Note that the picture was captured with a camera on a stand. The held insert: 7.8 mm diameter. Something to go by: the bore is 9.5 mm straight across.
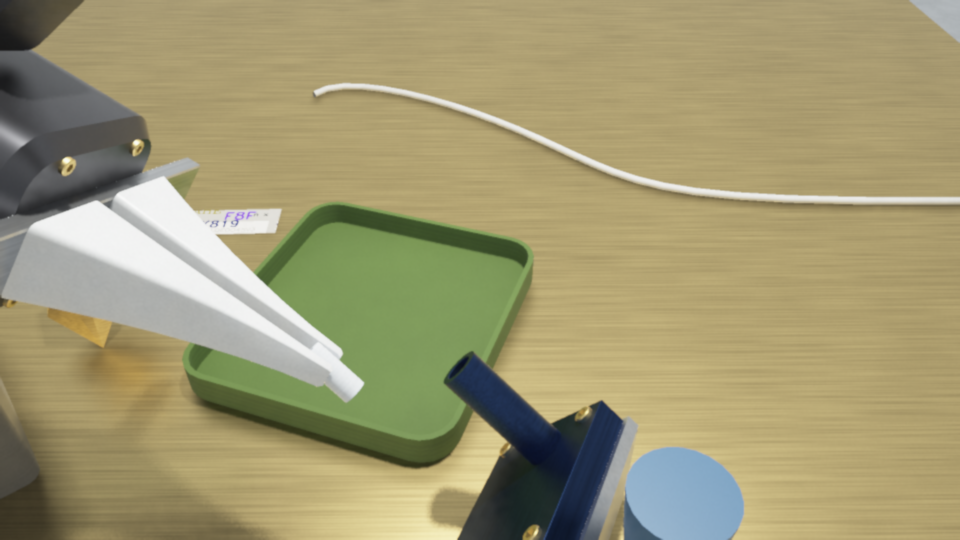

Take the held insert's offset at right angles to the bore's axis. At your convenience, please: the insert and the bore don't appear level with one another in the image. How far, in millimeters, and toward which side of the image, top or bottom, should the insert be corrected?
Toward the top, 27.2 mm

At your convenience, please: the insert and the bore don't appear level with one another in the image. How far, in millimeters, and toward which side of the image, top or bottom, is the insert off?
Toward the bottom, 27.2 mm

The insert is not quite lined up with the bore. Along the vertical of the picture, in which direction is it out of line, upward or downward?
Downward

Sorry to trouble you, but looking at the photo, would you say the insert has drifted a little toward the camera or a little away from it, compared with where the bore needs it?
toward

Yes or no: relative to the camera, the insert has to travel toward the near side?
No

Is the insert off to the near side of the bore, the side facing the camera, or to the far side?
near
